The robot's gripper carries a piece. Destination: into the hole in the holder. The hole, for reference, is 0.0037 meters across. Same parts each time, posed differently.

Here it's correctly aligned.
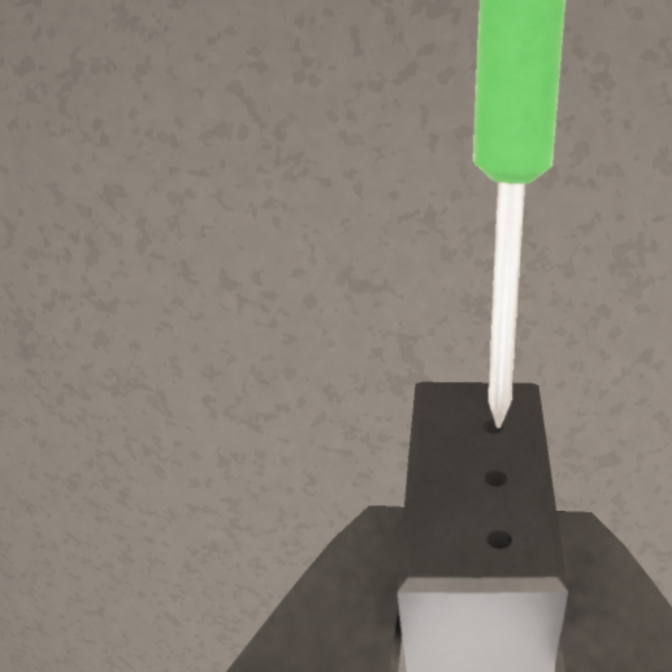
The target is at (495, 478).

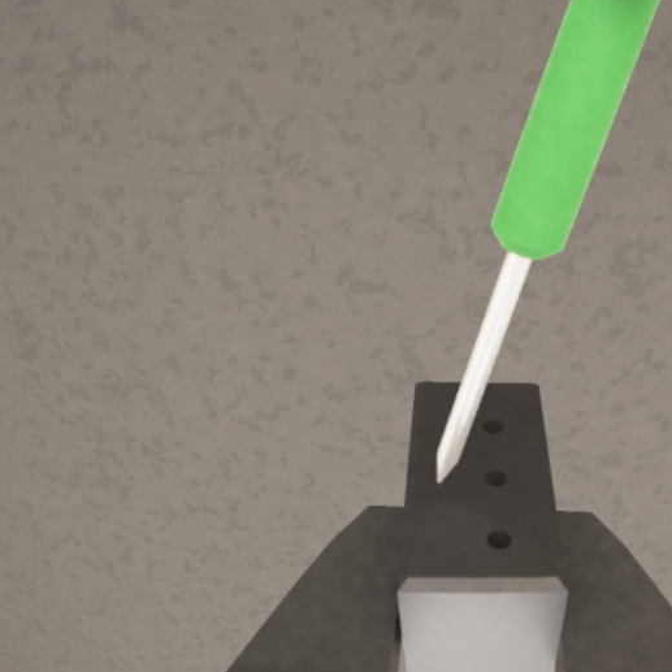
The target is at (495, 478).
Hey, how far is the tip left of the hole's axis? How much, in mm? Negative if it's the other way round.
8.6
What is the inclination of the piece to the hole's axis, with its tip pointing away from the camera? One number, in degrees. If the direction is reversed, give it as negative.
-4

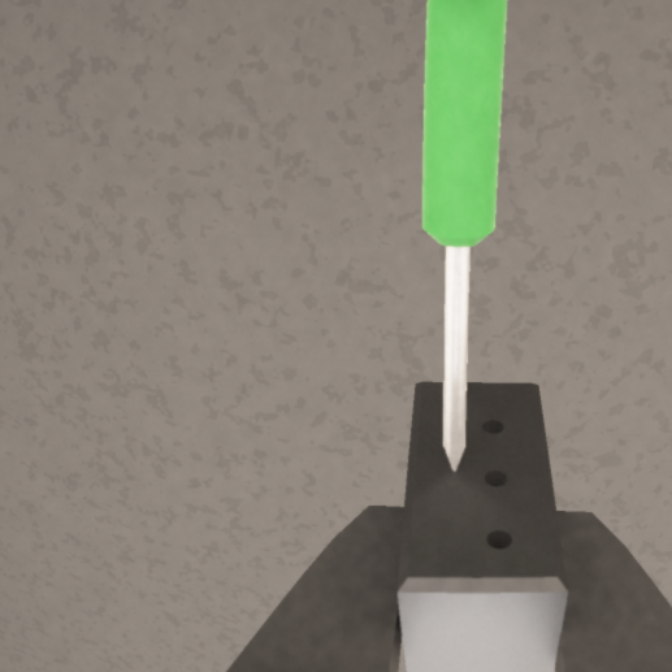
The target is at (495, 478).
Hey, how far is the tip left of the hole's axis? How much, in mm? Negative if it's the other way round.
6.5
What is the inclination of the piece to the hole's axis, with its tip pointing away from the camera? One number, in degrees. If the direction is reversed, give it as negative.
-3

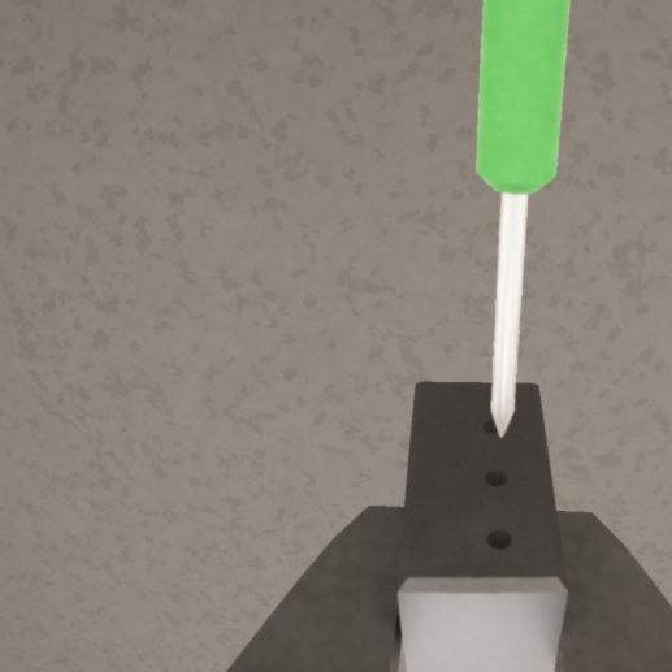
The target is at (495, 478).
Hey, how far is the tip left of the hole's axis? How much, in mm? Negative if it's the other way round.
-0.5
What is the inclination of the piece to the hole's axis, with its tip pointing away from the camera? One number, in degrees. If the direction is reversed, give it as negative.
0

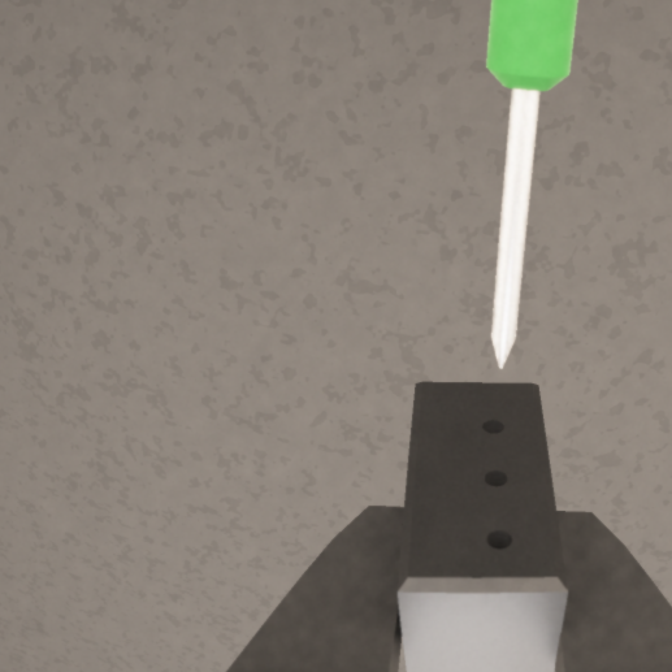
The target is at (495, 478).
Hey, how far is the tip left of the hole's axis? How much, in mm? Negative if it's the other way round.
0.1
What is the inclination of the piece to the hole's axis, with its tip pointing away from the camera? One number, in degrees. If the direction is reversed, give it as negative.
-1

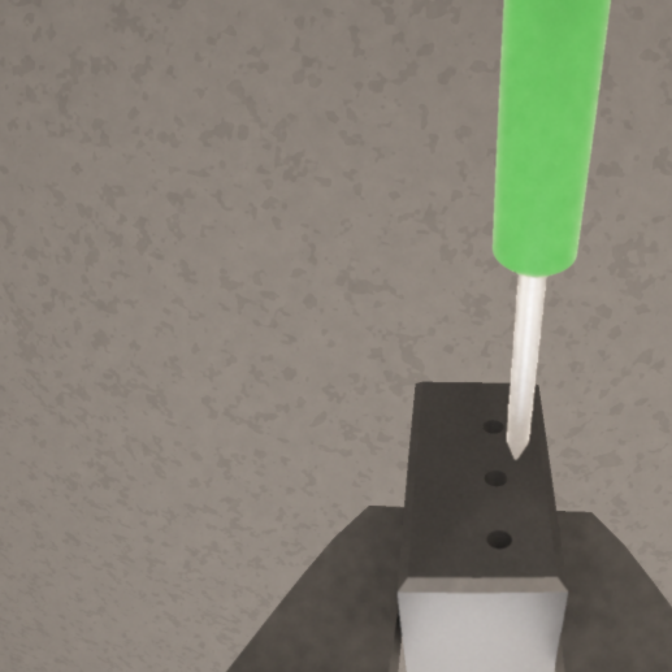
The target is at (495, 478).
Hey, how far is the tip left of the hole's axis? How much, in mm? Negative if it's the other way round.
-2.9
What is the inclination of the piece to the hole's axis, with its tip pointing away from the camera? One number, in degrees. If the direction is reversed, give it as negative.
13

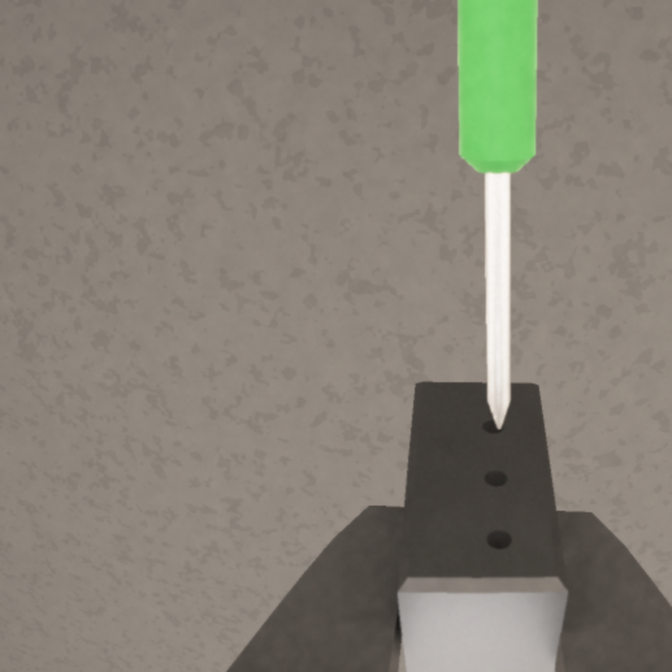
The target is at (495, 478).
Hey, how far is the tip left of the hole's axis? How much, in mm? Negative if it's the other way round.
-0.1
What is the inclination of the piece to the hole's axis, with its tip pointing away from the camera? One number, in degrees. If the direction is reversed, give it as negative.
-6
